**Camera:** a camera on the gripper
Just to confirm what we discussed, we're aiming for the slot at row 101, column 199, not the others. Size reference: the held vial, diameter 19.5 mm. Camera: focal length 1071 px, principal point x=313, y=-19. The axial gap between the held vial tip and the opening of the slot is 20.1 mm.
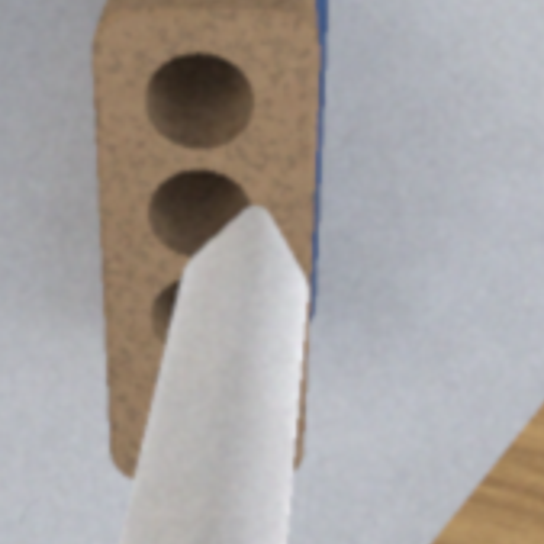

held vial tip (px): x=255, y=218
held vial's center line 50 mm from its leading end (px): x=216, y=466
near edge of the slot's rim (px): x=202, y=52
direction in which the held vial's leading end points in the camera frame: [0.05, -0.43, 0.90]
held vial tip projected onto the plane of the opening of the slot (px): x=257, y=156
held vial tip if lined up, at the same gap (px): x=191, y=159
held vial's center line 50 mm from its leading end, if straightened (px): x=250, y=446

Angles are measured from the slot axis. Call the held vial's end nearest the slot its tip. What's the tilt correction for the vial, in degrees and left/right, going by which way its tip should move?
5° left

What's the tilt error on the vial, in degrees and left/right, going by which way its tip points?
5° right

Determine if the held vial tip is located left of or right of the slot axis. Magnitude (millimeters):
right, 11 mm

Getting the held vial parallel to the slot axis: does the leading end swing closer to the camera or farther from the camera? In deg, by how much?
farther, 4 deg

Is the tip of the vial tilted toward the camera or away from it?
toward

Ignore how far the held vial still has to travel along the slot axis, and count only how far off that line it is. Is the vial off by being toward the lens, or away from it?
Away from the lens, 11 mm.

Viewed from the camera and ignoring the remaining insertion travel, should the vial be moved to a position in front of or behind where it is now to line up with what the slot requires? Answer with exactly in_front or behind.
in_front
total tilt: 7 deg
